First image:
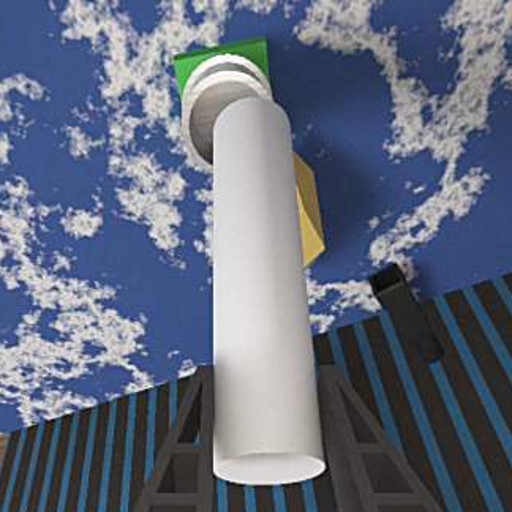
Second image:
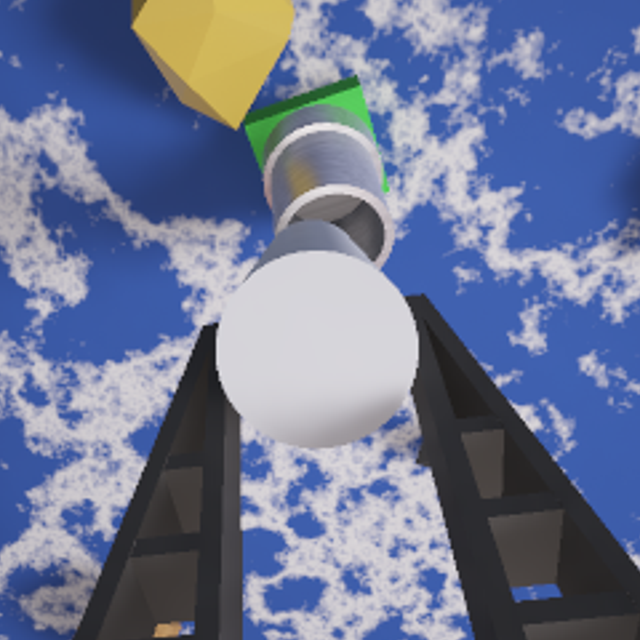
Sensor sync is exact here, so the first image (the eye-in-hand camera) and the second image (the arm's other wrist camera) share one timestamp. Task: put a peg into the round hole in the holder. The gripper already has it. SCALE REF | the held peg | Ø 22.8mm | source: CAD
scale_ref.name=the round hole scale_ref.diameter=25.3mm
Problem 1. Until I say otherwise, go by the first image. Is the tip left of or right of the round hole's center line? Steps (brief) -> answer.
Tip at (251, 134), round hole at (228, 126)
Gap along the axis ≈ 11.5 mm
Pushed straight in, it lands at (249, 126)
Its miss has a component of 20.7 px right
Scale that way ≈ 3.17 px/mm
Offset = 20.7 / 3.17 = 6.5 mm
So: Right

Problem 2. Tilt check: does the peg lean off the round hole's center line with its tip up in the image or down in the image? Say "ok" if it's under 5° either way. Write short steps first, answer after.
Tip at (251, 134)
50 mm back along its center line: (258, 267)
If it were straight, that would be at (264, 179)
The difference has a component of 95.2 px down in the image
At about 4.23 px/mm, that's 95.2 / 4.23 = 22.5 mm
Its tail end leans asin(22.5 / 50) = 27° that way, so its tip points up in the image
So: Up
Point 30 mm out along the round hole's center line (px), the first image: (230, 147)
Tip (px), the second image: (311, 267)
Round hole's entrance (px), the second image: (334, 239)
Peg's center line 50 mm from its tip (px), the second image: (312, 293)
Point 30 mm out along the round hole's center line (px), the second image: (347, 307)
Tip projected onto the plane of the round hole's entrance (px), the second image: (308, 243)

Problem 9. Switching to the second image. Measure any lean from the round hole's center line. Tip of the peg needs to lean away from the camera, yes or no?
No

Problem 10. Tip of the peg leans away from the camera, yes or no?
Yes
